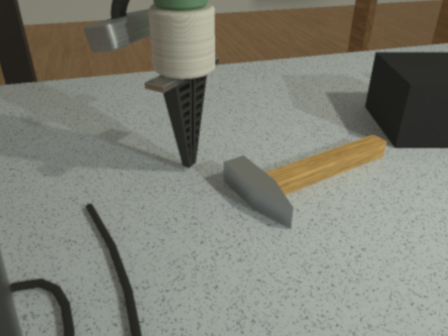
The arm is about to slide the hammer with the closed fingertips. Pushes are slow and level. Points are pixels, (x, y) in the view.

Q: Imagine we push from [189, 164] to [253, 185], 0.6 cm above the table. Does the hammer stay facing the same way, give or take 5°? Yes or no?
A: Yes

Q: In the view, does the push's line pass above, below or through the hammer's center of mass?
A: Through it

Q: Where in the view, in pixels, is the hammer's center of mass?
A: [262, 184]

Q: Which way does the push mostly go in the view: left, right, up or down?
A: right
